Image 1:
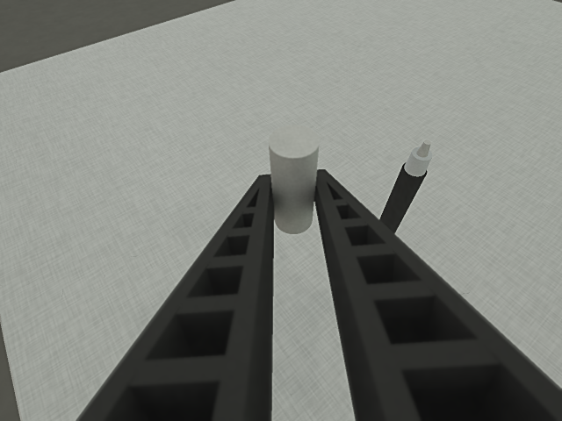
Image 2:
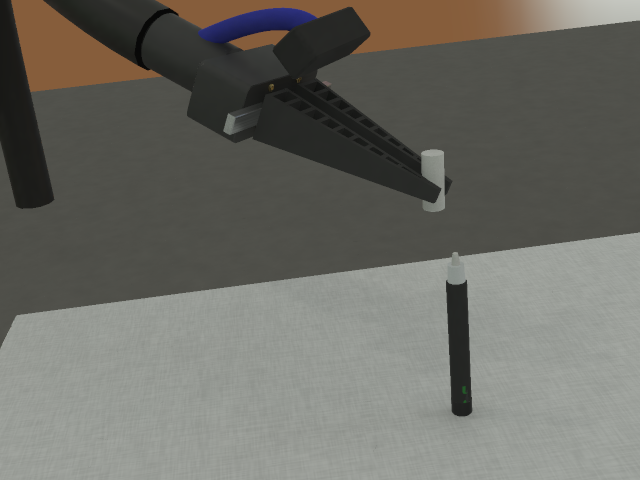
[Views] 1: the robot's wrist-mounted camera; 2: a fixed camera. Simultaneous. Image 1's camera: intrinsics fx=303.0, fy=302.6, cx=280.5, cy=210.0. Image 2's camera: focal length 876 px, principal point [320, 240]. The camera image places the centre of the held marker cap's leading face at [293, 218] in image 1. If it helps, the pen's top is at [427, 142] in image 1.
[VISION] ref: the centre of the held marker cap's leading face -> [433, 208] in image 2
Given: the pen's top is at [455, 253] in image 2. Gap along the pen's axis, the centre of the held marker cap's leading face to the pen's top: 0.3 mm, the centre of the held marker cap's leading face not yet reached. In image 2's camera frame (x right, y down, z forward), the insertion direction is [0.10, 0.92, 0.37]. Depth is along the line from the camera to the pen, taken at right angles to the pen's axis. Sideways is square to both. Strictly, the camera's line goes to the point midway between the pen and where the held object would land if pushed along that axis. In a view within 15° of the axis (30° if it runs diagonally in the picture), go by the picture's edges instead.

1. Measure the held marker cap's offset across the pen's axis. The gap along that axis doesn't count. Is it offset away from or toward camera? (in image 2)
Away
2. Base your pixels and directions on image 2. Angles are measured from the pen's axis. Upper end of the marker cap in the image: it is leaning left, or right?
right
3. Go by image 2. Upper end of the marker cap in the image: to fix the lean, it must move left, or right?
left
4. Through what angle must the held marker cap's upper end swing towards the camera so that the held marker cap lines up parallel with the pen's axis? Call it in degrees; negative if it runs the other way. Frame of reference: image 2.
0
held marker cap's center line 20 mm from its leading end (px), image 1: [293, 180]
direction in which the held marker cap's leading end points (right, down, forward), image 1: [0.03, 0.61, 0.79]
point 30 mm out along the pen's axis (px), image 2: [452, 201]
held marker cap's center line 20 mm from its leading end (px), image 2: [433, 177]
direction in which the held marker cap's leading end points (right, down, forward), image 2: [0.07, 0.92, 0.38]
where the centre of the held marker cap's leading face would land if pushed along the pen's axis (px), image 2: [433, 208]
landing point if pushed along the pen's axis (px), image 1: [293, 219]
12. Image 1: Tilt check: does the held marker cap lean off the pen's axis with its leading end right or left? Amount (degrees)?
1° right
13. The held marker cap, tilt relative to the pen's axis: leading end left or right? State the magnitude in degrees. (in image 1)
1° right
